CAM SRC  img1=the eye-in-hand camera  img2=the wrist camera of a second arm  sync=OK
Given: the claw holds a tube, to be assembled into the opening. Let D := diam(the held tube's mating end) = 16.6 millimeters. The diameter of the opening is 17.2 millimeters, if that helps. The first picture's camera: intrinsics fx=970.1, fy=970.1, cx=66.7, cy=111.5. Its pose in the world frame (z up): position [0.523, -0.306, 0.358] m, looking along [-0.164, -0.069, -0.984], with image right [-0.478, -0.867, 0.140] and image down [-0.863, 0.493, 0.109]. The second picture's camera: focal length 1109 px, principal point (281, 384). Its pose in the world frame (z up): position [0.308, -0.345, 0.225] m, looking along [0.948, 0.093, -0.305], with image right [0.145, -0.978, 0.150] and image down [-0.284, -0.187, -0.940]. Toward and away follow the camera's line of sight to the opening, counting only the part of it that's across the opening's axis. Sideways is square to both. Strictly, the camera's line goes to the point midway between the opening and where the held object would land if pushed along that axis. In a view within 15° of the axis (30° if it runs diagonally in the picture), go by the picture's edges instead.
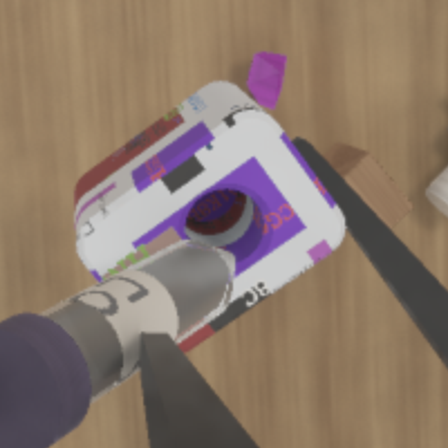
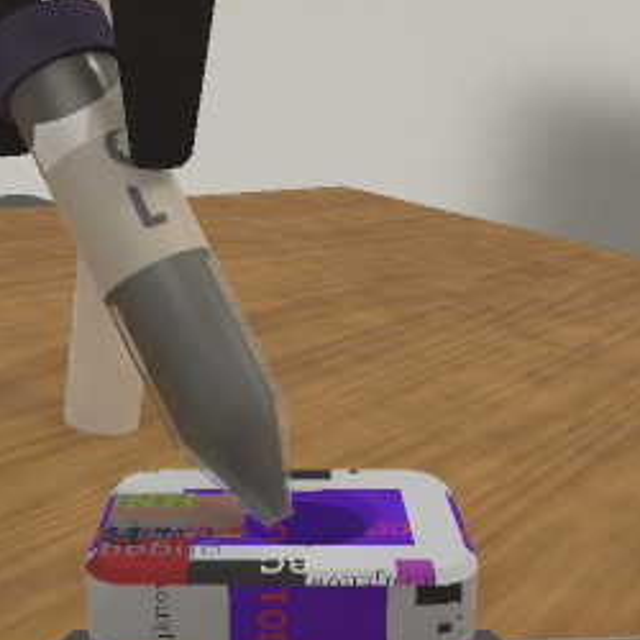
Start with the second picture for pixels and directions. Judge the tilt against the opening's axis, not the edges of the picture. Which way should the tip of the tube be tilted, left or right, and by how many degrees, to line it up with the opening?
Left, 26.8 degrees
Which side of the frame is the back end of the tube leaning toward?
Left
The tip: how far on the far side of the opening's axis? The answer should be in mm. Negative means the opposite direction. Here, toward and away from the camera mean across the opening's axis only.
-5.4
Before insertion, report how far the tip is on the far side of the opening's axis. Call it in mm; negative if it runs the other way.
-5.4
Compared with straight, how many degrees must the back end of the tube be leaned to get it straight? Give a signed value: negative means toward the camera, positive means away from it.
-23.0°
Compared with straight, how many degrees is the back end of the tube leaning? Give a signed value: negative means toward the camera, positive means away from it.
+23.0°
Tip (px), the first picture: (226, 260)
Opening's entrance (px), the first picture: (225, 229)
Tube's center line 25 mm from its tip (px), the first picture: (171, 294)
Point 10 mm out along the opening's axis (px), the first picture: (234, 244)
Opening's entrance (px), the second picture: (306, 514)
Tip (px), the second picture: (279, 521)
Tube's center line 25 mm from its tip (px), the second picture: (198, 358)
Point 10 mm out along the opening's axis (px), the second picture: (307, 448)
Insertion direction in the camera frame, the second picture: [0.00, 0.96, 0.29]
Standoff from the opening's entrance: 1.3 mm
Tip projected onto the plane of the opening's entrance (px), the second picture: (279, 530)
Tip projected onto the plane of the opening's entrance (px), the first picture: (225, 258)
